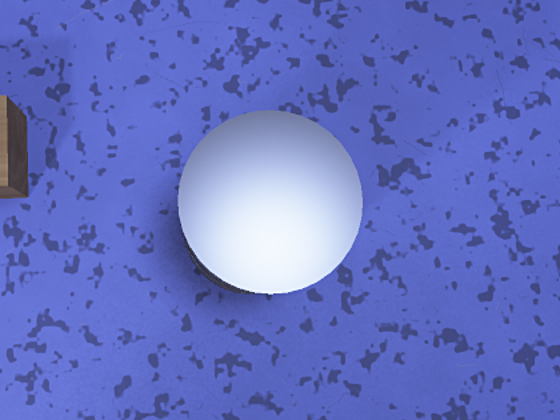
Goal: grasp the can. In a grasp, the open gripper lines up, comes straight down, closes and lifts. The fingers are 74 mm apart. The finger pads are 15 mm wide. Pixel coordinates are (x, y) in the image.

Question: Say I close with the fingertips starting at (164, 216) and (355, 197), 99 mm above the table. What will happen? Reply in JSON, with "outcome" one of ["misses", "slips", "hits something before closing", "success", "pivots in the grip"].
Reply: {"outcome": "success"}
